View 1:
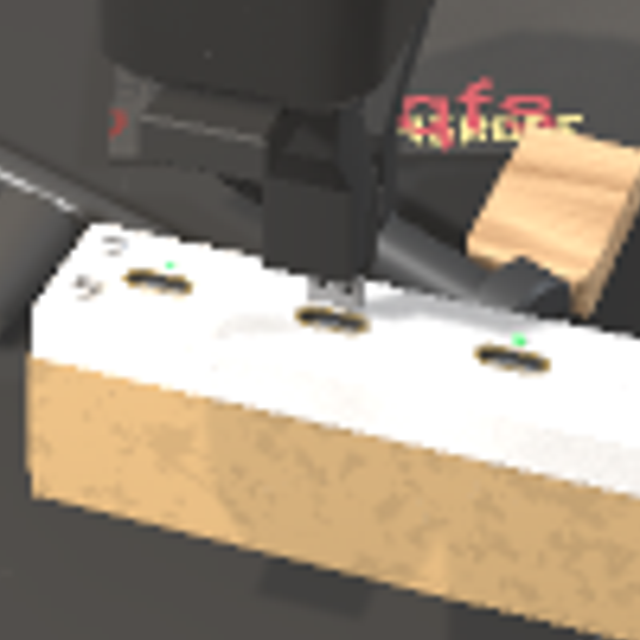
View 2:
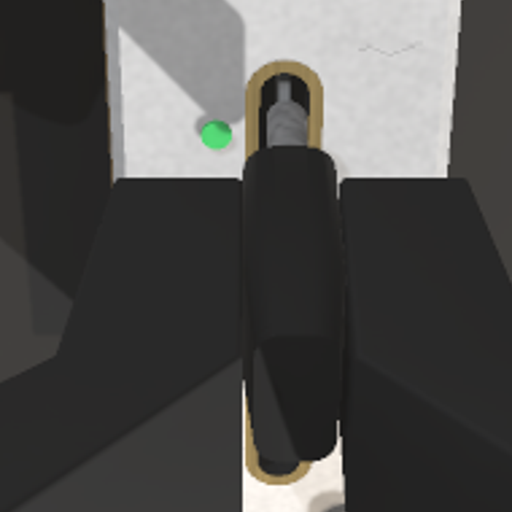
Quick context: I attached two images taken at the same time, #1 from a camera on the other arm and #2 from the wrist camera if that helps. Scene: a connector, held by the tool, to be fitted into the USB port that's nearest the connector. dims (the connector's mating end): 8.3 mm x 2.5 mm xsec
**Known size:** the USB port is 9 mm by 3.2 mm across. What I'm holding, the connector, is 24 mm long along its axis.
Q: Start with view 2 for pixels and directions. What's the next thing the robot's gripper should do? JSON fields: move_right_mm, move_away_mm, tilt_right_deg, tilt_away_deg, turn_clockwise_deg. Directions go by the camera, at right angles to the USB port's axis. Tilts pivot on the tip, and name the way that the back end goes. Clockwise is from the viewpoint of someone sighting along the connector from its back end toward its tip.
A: {"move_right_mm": -0.1, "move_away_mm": 0.3, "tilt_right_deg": 0, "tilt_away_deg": 0, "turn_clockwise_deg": 0}
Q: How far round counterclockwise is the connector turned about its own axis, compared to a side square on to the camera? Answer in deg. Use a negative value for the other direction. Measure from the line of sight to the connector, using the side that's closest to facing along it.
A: -3
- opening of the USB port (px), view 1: (332, 320)
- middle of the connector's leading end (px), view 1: (335, 301)
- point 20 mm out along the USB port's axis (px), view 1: (337, 200)
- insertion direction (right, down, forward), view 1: [-0.02, 0.87, 0.49]
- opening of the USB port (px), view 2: (283, 133)
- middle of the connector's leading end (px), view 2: (285, 155)
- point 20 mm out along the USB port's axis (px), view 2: (290, 318)
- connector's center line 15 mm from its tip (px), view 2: (291, 295)
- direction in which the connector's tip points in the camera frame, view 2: [0.00, -0.58, 0.81]
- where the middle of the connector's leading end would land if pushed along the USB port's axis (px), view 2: (284, 128)
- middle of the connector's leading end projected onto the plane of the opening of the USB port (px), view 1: (334, 320)
